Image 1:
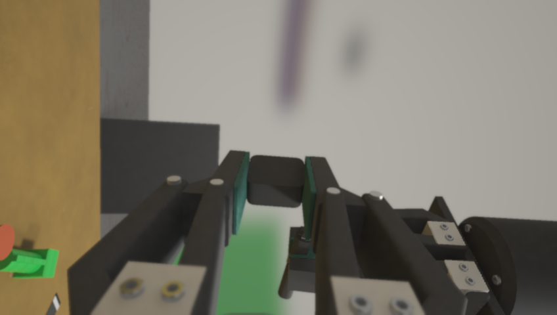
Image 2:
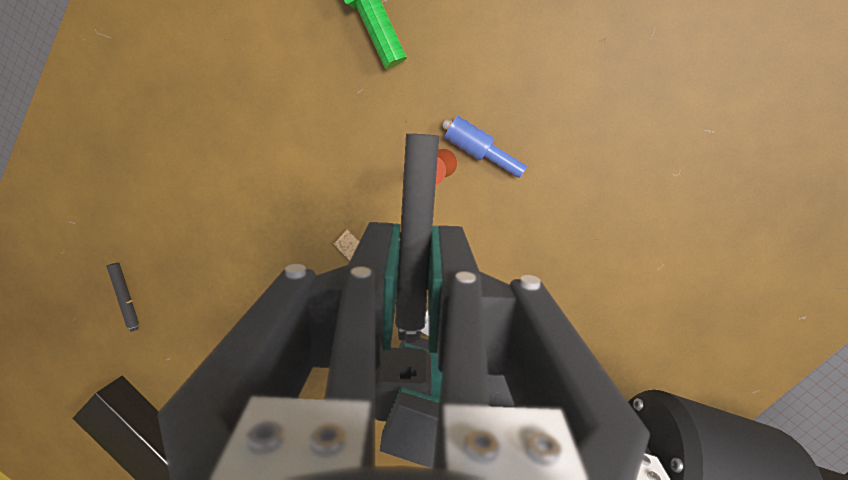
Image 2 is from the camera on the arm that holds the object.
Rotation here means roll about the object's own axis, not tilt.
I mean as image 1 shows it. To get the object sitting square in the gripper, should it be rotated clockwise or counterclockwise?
Counterclockwise
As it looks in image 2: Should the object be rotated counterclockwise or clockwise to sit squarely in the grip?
Clockwise
